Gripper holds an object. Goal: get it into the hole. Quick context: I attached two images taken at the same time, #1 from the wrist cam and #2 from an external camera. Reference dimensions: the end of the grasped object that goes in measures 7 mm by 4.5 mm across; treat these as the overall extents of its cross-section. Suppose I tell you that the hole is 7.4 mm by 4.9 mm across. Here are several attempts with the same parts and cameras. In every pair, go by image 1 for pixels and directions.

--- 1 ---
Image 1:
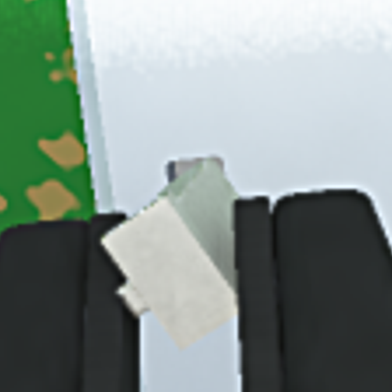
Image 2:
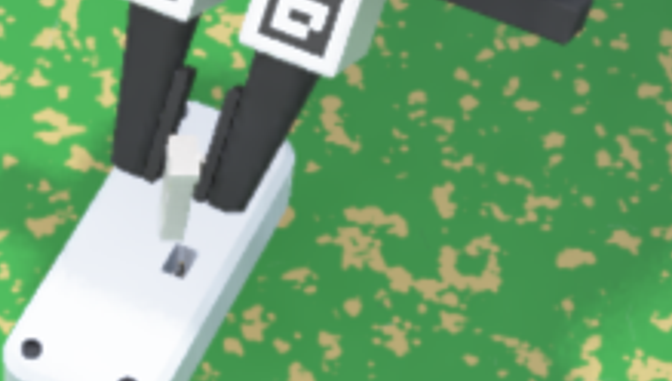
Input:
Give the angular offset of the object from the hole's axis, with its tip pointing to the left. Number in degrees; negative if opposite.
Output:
-4.9
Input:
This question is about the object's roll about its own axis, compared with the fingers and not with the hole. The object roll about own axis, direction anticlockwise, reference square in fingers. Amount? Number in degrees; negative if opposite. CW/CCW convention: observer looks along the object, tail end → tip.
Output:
27.6
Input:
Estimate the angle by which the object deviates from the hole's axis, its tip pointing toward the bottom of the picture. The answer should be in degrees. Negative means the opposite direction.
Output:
1.0
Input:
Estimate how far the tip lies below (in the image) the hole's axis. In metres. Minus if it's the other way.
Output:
-0.002
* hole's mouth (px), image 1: x=199, y=201

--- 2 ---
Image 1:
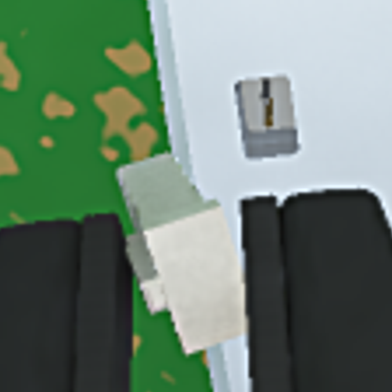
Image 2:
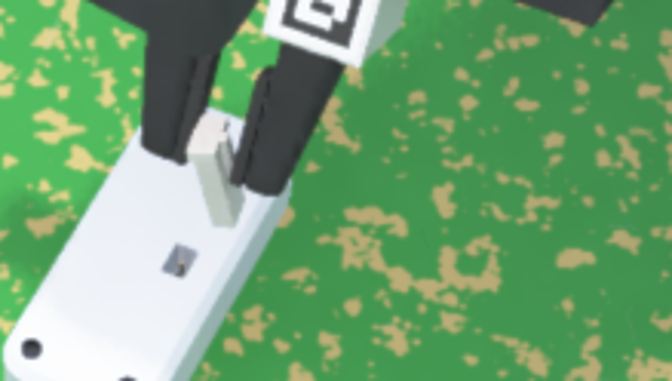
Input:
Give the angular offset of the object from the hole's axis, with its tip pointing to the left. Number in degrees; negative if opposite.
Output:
12.4
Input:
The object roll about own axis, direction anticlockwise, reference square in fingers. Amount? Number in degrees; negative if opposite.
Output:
8.6
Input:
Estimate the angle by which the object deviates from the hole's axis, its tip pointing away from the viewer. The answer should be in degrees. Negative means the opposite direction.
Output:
8.6
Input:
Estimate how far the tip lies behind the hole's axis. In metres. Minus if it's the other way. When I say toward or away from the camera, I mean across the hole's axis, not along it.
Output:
0.003
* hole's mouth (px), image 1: x=266, y=117

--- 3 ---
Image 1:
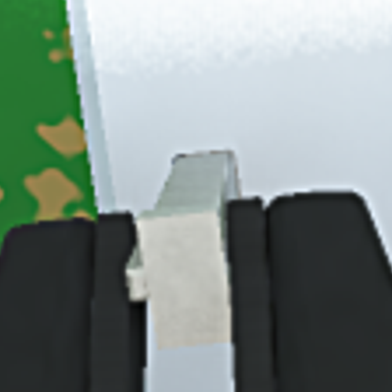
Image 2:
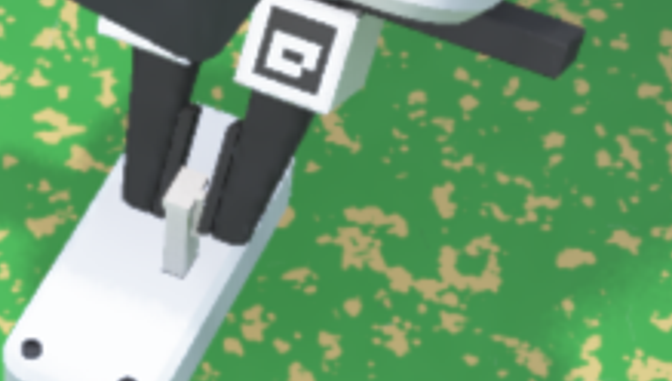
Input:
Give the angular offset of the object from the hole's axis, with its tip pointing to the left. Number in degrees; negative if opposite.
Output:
-0.1
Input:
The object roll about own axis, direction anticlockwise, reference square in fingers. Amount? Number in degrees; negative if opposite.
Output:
0.0
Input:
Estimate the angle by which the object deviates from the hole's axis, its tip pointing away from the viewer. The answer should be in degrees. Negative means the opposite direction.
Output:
0.2
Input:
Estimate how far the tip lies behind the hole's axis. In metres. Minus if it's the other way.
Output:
0.000
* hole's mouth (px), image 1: x=209, y=199

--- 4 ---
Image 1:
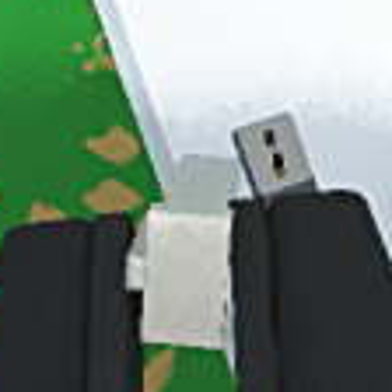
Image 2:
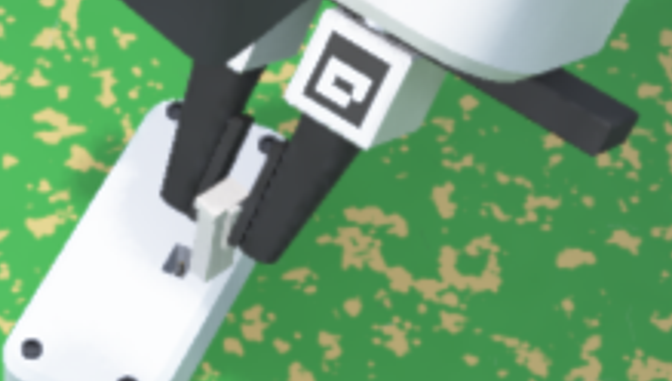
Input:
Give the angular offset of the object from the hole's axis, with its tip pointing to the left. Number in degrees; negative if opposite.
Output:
-2.6
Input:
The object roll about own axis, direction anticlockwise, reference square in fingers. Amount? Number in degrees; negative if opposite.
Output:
-12.3
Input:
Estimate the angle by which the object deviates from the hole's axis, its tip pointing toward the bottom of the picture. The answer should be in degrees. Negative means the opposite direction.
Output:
-1.1
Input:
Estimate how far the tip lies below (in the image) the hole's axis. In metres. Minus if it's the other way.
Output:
0.003
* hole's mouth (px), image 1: x=275, y=165

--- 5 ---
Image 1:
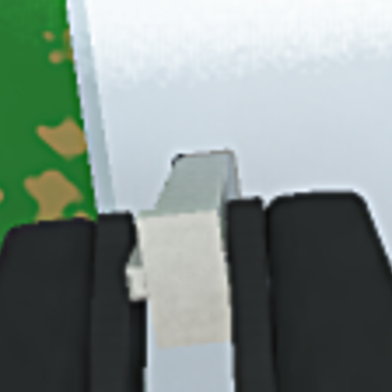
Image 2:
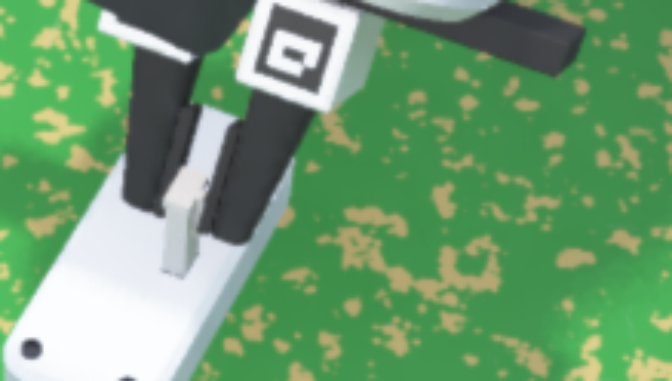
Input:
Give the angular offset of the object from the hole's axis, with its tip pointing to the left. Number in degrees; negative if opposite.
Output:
0.0
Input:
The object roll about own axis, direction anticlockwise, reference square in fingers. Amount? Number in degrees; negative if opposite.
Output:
0.0
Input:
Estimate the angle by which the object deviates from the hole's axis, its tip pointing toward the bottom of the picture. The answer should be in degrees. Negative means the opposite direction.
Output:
0.0
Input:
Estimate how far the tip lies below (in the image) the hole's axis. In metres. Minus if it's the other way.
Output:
0.000
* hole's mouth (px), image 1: x=209, y=199

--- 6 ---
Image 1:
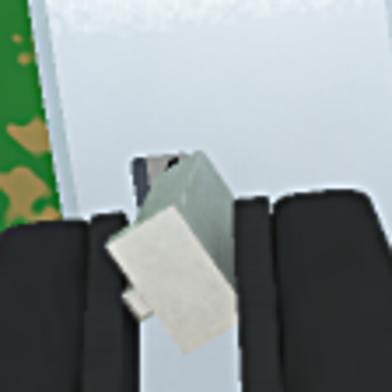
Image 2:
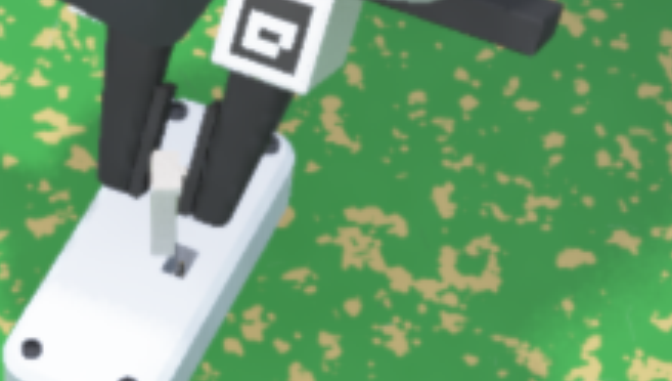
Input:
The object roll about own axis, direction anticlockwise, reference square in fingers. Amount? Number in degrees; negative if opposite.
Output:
26.0
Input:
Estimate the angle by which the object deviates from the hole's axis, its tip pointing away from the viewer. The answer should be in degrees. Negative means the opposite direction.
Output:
1.7
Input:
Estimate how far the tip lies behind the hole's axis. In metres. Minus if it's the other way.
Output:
-0.002
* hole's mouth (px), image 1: x=166, y=199
